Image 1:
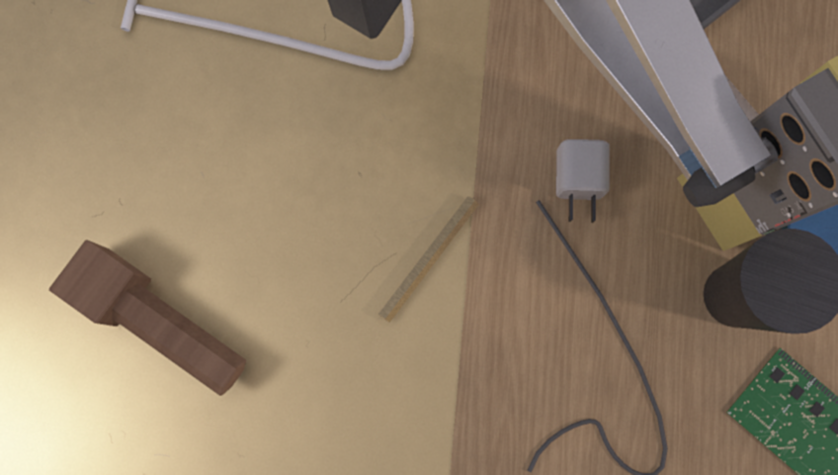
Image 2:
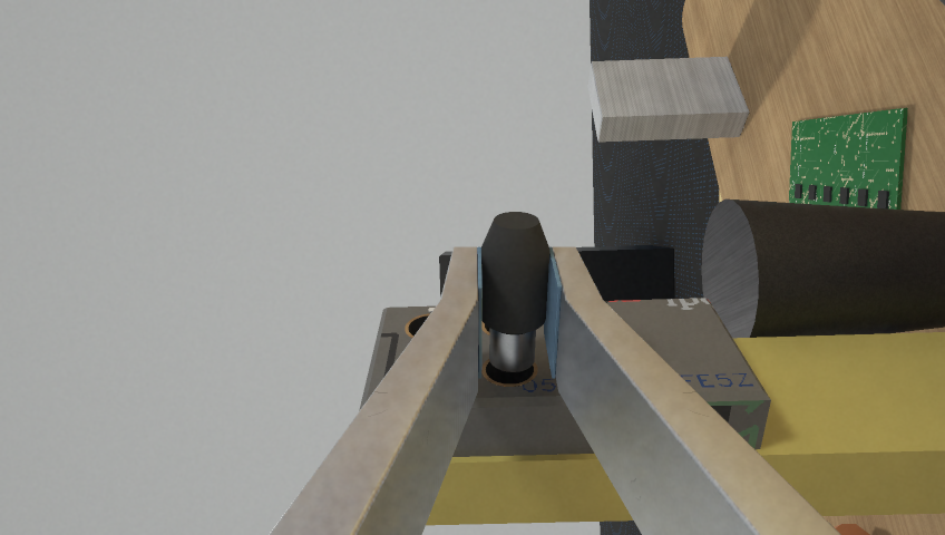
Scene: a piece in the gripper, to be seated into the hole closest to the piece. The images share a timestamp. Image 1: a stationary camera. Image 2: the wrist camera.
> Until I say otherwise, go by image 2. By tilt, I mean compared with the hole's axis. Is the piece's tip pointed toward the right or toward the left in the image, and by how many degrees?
Toward the left, 2°

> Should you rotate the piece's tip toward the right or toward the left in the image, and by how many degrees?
Toward the right, 2°

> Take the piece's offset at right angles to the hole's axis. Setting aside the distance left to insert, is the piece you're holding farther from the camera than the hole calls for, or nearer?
Farther

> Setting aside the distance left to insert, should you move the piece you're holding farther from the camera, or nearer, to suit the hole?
Nearer
